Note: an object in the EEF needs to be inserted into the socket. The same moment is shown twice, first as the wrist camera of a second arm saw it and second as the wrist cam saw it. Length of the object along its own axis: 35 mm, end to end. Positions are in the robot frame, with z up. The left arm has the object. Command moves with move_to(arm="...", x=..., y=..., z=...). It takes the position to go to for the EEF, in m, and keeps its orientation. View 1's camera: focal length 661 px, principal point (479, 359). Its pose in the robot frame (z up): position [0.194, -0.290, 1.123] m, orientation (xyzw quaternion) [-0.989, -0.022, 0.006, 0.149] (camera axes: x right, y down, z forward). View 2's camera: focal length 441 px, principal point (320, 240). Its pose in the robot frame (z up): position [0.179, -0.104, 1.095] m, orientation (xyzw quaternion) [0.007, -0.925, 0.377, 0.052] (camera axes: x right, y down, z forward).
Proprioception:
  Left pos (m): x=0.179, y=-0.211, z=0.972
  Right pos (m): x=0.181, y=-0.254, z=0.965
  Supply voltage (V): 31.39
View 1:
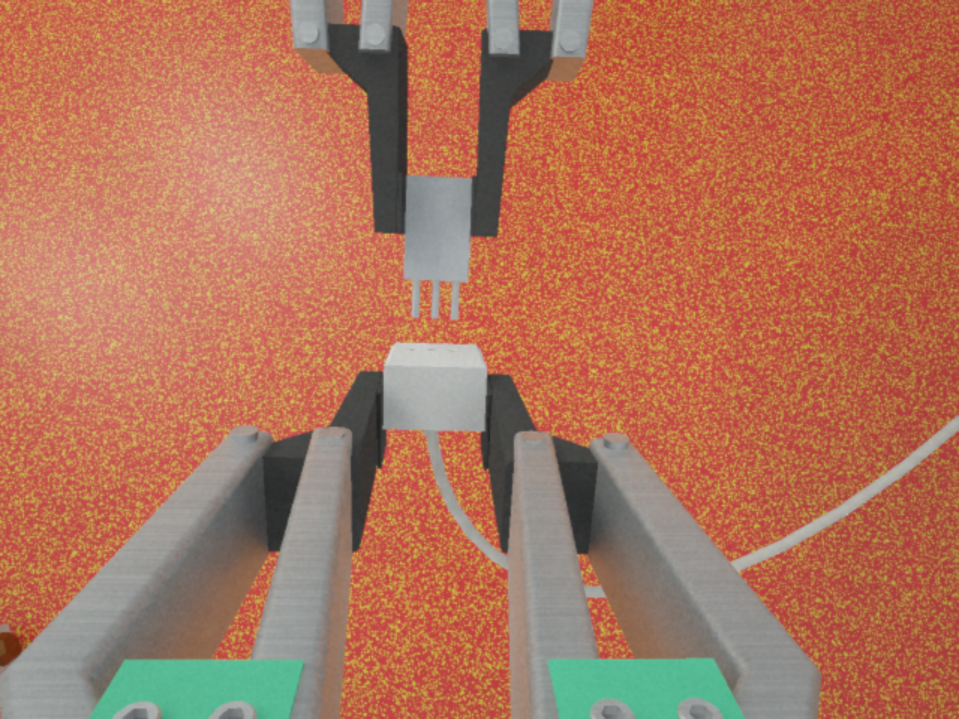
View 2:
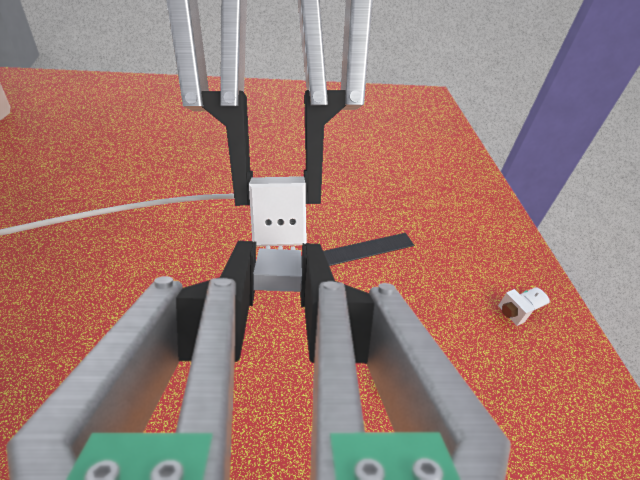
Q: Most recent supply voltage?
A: 31.39 V
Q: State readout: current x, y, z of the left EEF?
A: x=0.179, y=-0.211, z=0.972
